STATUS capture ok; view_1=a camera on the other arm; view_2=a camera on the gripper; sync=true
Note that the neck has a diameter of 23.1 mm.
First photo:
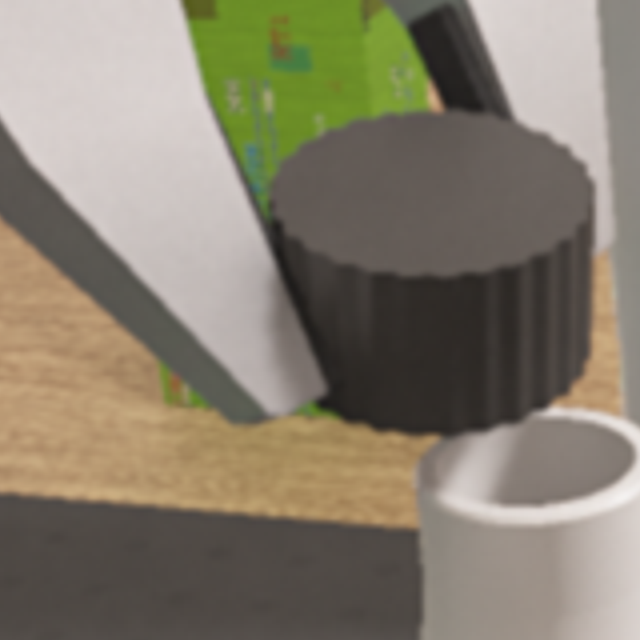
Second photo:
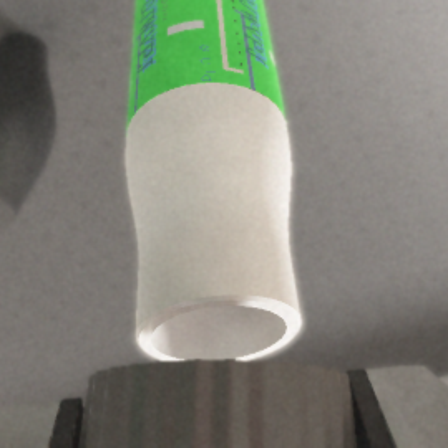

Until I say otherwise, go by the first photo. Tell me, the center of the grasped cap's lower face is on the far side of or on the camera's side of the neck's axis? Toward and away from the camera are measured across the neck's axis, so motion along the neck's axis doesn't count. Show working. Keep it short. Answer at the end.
The first photo: leading end at (437, 345), neck at (536, 460)
The second photo: leading end at (220, 381), neck at (219, 335)
Let g be the gap along the axis, d the offset away from the first photo's camera, and s the offset to the right in the first photo
s ≈ -8.3 mm
In the first photo it looks 11.6 mm out along the axis: 0.89 g + 0.45 d + 0.01 s = 11.6
In the second photo it looks -0.3 mm across the axis (right is positive): 0.73 d + 0.69 s = -0.3
Solving: g = 9.4 mm, d = 7.4 mm
So: far side
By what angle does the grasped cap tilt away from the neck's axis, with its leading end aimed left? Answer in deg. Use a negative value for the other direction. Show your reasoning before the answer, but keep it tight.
Leading end at (437, 345)
10 mm back along its center line: (435, 255)
If it were straight, that would be at (427, 246)
The difference has a component of 7.1 px right
At about 10.93 px/mm, that's 7.1 / 10.93 = 0.6 mm
Its back end leans asin(0.6 / 10) = 3° that way, so its leading end points left
So: 3
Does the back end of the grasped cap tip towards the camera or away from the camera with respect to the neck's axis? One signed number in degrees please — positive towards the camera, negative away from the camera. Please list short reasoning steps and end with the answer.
If it were straight, the grasped cap would be seen about 66° from end-on
It's seen about 55° from end-on
Its back end leans 66 - 55 = 11° towards the camera, so its leading end points away from the camera
So: 11
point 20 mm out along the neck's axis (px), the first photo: (521, 262)
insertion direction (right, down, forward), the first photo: [0.04, 0.90, 0.43]
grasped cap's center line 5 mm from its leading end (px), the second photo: (218, 433)
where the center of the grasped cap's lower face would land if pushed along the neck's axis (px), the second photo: (215, 300)
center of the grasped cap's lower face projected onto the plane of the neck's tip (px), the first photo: (445, 433)
